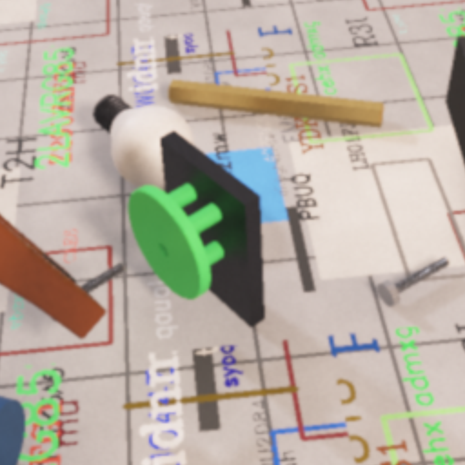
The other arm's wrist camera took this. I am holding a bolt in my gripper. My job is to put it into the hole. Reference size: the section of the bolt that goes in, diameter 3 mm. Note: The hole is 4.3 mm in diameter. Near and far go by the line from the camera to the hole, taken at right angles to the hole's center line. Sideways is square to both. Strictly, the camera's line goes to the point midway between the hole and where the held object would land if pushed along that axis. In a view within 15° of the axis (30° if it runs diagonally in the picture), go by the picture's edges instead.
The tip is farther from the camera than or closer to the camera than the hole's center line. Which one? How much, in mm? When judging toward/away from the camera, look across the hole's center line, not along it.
2 mm farther
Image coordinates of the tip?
[123, 266]
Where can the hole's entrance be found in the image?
[163, 250]
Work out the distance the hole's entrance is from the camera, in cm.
29.1 cm
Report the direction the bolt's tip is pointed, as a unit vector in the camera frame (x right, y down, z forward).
[0.78, -0.39, 0.48]
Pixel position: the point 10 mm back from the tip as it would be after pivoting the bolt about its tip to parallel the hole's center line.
[91, 285]
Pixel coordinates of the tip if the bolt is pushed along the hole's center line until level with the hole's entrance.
[157, 245]
